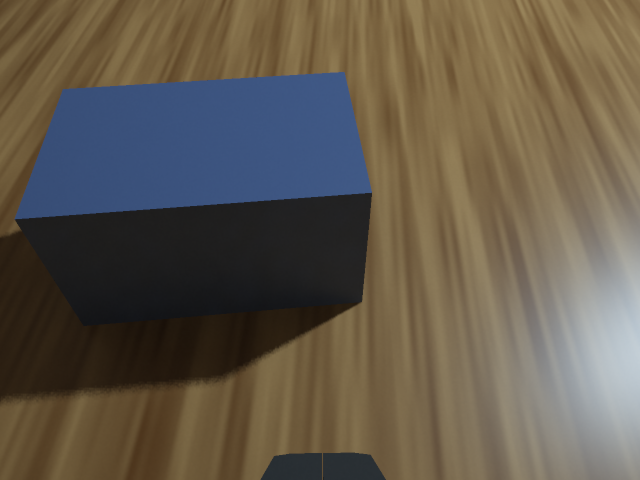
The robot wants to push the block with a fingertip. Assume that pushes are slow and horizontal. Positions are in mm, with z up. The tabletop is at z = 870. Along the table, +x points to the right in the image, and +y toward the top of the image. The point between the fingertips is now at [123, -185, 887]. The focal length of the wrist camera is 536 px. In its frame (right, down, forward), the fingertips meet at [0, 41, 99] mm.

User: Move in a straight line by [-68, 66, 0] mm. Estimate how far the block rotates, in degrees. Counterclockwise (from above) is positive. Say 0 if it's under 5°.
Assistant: -30

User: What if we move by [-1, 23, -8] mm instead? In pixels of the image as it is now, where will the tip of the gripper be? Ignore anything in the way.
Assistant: [317, 372]
